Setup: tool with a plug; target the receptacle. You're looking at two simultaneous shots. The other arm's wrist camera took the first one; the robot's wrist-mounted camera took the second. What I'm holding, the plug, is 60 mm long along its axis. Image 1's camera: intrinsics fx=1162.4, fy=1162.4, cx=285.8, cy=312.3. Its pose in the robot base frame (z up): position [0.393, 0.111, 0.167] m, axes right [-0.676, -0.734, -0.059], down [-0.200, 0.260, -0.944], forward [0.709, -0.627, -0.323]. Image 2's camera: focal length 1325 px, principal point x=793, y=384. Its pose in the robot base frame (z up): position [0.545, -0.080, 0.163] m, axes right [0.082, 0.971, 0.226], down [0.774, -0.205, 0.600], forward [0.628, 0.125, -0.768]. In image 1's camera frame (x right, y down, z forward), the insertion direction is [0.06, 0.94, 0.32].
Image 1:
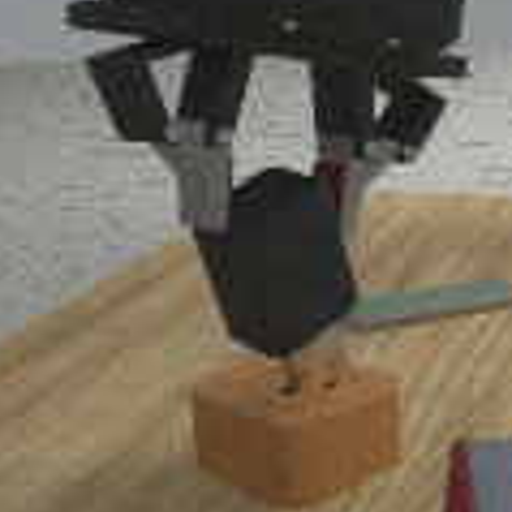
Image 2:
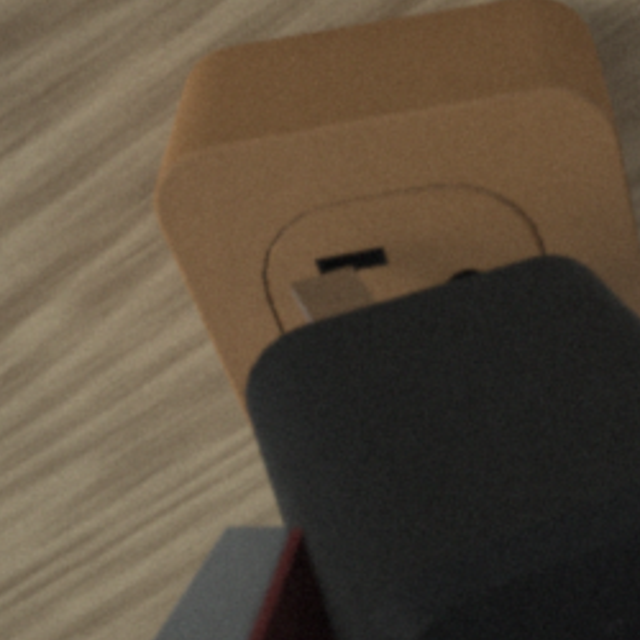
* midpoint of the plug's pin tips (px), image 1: x=312, y=373
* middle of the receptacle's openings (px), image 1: x=303, y=384
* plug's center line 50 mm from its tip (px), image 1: x=266, y=229
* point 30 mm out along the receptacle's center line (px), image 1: x=297, y=286
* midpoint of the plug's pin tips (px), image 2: x=383, y=317
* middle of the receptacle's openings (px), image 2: x=416, y=301
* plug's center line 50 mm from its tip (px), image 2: x=570, y=586
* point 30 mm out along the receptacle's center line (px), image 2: x=419, y=482
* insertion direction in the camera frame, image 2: [-0.23, -0.60, 0.77]
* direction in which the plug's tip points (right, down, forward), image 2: [-0.52, -0.47, 0.72]
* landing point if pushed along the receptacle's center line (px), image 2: x=384, y=304
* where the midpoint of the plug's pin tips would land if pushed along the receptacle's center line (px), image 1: x=312, y=381
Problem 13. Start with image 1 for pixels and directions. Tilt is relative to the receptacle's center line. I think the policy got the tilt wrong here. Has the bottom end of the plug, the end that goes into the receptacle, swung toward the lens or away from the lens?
away
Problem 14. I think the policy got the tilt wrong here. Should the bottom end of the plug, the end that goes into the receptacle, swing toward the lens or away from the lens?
toward
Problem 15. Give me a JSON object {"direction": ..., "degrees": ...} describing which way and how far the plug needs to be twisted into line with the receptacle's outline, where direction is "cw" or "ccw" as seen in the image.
{"direction": "ccw", "degrees": 4}
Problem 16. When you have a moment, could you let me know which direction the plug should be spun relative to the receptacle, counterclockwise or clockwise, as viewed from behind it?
Counterclockwise
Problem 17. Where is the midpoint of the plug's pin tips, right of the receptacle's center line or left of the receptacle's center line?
right
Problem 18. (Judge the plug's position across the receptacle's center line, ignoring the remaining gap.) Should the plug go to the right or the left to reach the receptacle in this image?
The left
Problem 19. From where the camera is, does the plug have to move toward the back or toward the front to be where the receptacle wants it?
front
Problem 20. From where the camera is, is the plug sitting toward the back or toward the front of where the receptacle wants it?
back
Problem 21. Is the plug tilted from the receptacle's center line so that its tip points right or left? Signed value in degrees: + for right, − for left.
12
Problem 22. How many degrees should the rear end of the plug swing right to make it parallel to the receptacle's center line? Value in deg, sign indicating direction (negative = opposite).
12
